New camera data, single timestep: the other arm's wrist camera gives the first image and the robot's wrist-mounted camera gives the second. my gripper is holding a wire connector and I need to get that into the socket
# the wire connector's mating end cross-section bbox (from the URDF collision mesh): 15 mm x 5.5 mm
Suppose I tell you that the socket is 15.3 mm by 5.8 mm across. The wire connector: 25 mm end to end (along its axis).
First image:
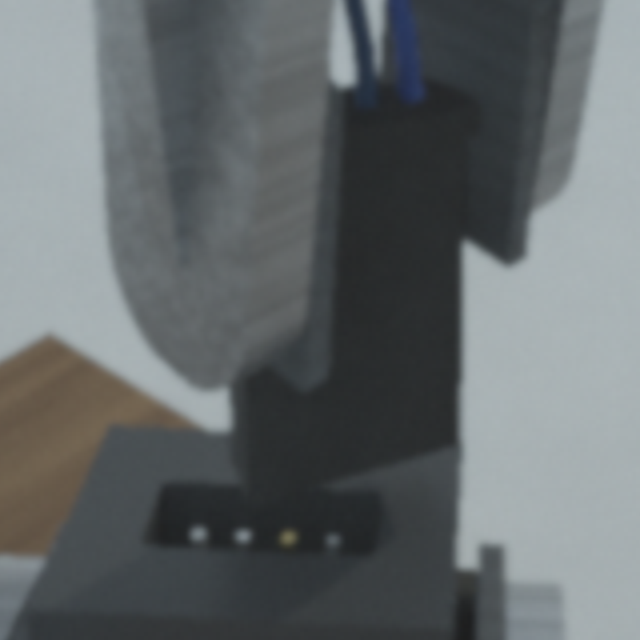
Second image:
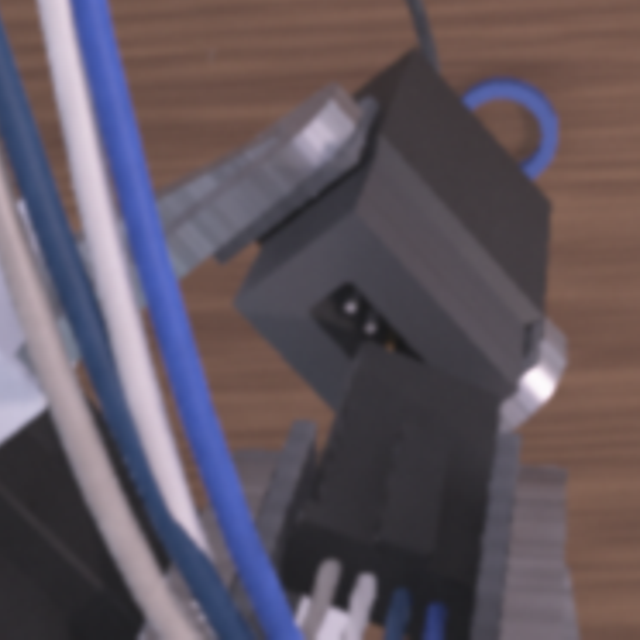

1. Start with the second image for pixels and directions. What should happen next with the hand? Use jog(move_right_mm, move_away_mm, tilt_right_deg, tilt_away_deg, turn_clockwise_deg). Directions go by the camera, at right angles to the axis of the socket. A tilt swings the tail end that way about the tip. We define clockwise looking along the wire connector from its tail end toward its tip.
jog(-5.6, -1.0, 0, 4, 26)

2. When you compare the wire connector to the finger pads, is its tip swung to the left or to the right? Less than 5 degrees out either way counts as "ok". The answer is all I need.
ok

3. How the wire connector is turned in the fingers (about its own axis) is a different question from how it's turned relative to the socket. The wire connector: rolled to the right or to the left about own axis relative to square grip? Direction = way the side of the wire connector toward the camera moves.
Right

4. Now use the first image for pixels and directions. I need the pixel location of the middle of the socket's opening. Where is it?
[266, 517]

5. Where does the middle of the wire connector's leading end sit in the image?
[347, 452]

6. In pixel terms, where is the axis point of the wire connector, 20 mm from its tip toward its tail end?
[346, 180]

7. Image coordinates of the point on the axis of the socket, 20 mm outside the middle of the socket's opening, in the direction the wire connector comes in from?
[268, 253]

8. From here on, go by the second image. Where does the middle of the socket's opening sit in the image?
[376, 348]

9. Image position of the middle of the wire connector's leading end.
[423, 390]

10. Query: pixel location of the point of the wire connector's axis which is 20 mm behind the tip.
[393, 541]

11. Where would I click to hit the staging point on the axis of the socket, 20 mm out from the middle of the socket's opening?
[332, 501]

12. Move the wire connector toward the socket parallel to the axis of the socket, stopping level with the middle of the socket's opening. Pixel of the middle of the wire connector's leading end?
[428, 368]

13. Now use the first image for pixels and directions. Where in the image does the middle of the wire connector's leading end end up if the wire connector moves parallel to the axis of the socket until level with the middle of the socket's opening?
[346, 492]

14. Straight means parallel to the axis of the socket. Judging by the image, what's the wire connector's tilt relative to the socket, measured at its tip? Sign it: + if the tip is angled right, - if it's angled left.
2°

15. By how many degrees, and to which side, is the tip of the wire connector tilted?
2° to the right

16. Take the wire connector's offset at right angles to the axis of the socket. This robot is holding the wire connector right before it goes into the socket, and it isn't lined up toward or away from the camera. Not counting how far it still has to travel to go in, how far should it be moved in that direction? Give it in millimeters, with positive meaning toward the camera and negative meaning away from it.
+1.9 mm
